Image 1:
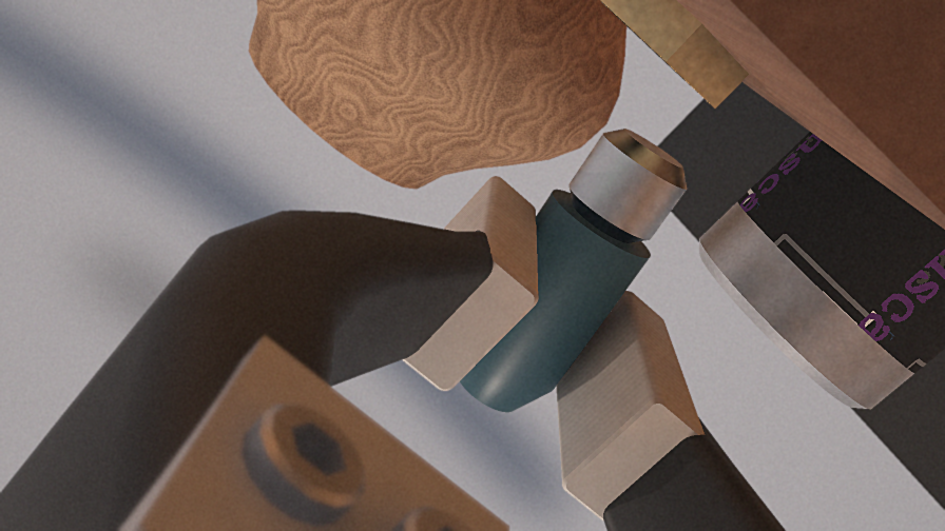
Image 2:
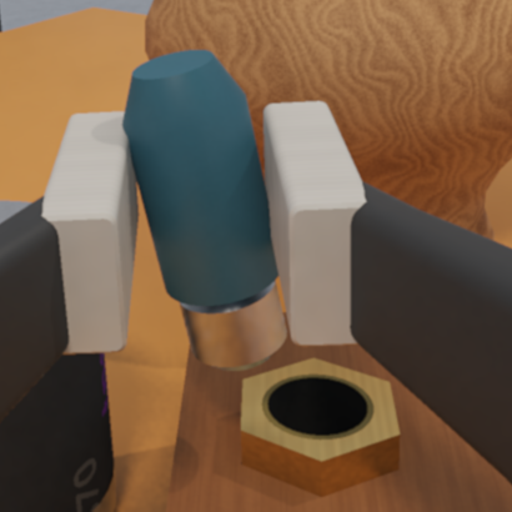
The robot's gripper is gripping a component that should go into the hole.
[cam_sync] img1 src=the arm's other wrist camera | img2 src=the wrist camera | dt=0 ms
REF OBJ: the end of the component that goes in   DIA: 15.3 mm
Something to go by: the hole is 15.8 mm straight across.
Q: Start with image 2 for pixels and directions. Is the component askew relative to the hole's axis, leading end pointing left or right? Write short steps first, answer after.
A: Leading end at (241, 350)
30 mm back along its center line: (200, 180)
If it were straight, that would be at (235, 175)
The difference has a component of 34.5 px left
At about 6.78 px/mm, that's 34.5 / 6.78 = 5.1 mm
Its rear end leans asin(5.1 / 30) = 10° that way, so its leading end points right
=> Right
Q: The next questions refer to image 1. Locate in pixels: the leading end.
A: (653, 148)
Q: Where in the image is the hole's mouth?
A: (646, 44)
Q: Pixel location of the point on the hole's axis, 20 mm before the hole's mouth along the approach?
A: (552, 145)
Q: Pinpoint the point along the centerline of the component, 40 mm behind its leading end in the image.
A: (512, 350)
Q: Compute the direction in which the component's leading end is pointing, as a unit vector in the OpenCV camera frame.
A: [0.52, -0.80, -0.31]
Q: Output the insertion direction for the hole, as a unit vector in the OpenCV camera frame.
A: [0.66, -0.70, -0.29]
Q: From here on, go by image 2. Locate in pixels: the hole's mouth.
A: (317, 405)
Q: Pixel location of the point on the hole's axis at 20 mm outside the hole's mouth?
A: (316, 294)
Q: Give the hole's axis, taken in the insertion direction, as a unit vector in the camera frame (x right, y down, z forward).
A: [0.07, 0.94, 0.34]
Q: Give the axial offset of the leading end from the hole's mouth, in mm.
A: 10.2 mm
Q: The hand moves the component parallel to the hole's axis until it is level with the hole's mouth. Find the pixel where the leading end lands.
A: (243, 405)
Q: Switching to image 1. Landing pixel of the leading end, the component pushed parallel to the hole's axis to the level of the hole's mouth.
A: (703, 97)
